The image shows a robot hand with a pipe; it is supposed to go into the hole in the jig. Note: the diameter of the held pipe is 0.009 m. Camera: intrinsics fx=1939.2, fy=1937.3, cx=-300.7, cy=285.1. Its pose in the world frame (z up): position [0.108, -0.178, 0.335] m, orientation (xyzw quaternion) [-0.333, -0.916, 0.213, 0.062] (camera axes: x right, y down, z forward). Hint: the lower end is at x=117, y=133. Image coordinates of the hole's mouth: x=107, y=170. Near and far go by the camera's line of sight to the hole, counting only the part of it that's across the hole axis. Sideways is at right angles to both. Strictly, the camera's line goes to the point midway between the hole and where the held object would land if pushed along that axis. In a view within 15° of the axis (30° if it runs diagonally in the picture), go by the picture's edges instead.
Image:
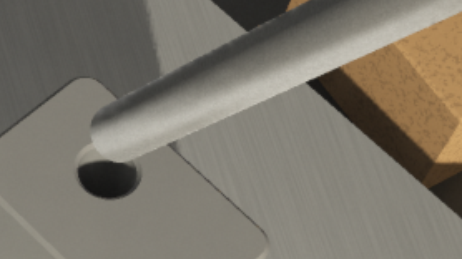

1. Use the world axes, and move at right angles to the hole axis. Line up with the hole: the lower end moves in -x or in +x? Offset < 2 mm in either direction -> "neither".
-x
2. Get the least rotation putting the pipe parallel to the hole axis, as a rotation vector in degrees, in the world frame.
[23, 3, 0]
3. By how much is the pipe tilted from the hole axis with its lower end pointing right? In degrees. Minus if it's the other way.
-22
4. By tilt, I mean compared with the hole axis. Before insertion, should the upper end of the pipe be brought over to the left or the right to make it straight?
left
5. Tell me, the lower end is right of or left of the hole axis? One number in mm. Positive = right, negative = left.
0
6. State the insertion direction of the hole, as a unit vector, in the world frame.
[0.00, 0.00, -1.00]
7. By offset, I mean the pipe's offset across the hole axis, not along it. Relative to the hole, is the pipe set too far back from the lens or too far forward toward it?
Too far forward toward the lens, 4 mm.
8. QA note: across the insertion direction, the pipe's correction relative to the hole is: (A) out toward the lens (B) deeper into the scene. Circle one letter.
B
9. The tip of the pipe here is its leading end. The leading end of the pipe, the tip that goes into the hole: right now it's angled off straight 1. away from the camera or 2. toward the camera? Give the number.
1
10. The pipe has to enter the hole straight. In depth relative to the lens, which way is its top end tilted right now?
Toward the lens
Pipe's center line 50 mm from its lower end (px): x=306, y=42
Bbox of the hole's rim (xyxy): [78, 144, 137, 195]
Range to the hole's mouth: 31.5 cm
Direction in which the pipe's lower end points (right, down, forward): [-0.27, 0.15, 0.95]
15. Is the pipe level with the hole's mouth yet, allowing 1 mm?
No
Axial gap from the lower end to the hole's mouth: 17 mm
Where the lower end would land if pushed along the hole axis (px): x=99, y=188
